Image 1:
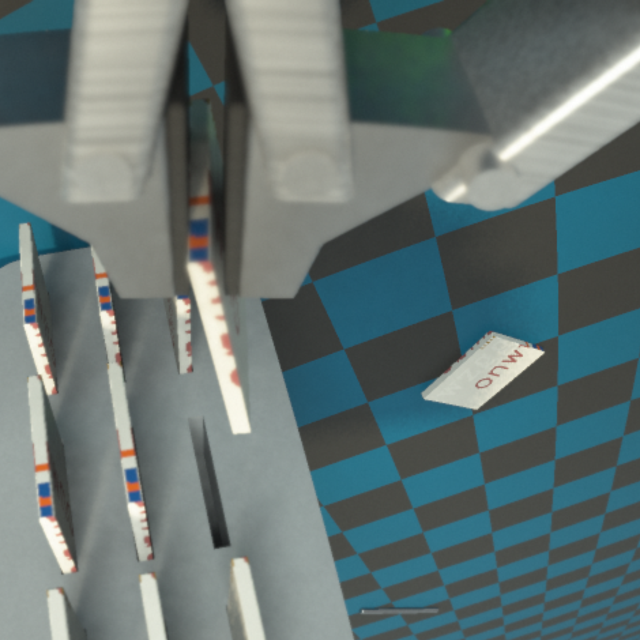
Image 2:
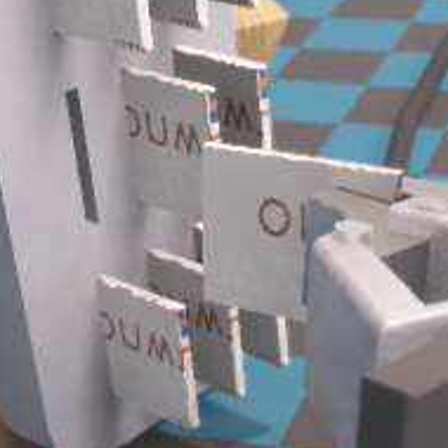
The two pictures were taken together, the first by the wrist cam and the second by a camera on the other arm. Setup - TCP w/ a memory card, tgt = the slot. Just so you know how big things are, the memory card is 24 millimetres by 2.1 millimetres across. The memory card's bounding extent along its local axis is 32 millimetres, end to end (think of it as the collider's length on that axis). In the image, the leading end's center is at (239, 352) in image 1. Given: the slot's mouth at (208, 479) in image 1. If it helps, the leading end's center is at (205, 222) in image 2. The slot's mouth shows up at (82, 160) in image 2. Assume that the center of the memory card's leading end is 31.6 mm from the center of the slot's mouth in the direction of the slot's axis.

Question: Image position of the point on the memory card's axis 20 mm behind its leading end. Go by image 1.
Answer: (217, 251)
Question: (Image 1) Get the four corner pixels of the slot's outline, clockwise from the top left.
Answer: (187, 417), (203, 415), (231, 546), (214, 549)
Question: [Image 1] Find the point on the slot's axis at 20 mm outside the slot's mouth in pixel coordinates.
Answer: (208, 412)
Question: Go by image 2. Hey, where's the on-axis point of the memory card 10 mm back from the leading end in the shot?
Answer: (262, 233)
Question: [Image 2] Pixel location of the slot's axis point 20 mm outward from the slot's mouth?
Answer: (169, 188)
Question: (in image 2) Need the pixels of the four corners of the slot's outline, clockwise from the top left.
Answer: (64, 92), (77, 86), (99, 224), (87, 230)
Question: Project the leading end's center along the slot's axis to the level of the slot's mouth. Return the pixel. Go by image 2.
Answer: (64, 175)
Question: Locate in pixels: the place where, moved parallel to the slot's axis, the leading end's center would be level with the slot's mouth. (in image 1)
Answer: (232, 469)
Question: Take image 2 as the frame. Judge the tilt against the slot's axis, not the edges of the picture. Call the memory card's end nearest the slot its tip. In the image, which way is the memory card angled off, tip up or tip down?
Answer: Tip down
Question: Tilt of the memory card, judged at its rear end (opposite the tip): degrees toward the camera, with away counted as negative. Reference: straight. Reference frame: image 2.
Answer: -7°
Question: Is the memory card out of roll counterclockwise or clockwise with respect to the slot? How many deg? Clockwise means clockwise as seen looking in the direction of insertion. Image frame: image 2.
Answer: 10 degrees clockwise
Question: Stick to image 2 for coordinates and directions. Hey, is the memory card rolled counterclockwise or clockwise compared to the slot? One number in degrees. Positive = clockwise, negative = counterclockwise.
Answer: 10
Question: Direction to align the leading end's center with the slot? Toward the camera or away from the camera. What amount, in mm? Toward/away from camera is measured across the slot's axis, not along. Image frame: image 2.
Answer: 3 mm away
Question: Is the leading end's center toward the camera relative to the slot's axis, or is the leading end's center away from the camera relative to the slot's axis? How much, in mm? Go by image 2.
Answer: 3 mm toward
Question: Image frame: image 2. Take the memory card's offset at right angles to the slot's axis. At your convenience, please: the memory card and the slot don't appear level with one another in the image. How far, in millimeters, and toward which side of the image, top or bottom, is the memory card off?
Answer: Toward the bottom, 3 mm
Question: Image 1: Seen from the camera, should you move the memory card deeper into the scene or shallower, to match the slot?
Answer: Shallower
